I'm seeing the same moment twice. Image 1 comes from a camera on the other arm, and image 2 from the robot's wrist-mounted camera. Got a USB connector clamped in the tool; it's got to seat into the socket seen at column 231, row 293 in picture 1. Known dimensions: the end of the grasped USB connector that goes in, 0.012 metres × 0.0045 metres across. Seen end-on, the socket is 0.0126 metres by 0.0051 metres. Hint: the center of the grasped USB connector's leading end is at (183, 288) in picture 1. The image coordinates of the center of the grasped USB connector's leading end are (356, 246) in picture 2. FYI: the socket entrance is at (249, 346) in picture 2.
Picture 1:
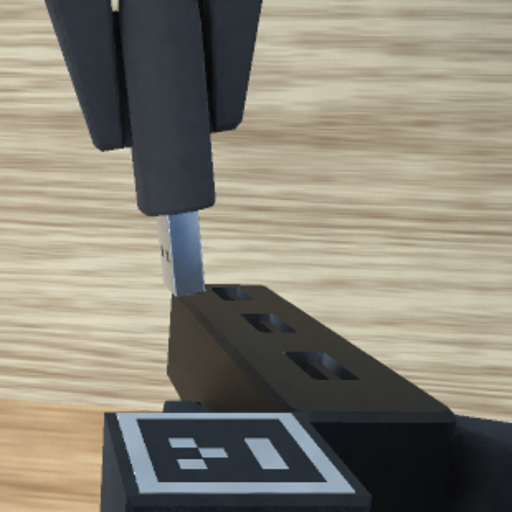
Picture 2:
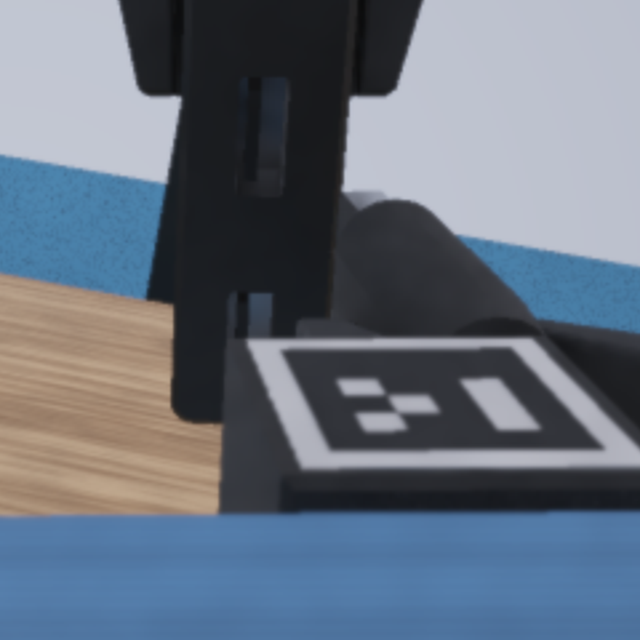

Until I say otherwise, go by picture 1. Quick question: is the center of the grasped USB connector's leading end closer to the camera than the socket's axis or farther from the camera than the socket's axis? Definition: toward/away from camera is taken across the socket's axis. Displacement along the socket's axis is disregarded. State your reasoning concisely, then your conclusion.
Picture 1: tip at (183, 288), socket at (231, 293)
Picture 2: tip at (356, 246), socket at (249, 346)
Let g be the gap along the axis, d the offset away from picture 1's camera, and s the offset to the right in picture 1
s ≈ -7.4 mm
In picture 1 it looks 0.4 mm out along the axis: 0.99 g + 0.17 d = 0.4
In picture 2 it looks -10.4 mm out along the axis: 0.36 g + 0.9 d - 0.23 s = -10.4
Solving: g = 2.9 mm, d = -14.6 mm
=> closer
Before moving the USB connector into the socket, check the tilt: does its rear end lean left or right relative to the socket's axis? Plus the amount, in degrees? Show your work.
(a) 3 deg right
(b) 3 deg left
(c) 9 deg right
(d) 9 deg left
Tip at (183, 288)
30 mm back along its center line: (163, 78)
If it were straight, that would be at (197, 75)
The difference has a component of 34.1 px left
At about 7.22 px/mm, that's 34.1 / 7.22 = 4.7 mm
Its rear end leans asin(4.7 / 30) = 9° that way, so its tip points right
=> d
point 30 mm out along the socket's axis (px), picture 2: (249, 468)
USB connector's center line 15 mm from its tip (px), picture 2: (394, 295)
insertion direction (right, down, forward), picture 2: [0.17, -0.34, 0.92]
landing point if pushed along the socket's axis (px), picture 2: (354, 238)
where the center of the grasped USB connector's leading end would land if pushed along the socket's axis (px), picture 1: (182, 308)
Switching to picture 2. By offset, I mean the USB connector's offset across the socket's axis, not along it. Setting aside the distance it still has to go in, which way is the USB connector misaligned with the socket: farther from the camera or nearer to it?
Nearer
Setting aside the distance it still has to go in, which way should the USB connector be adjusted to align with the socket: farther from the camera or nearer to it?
Farther
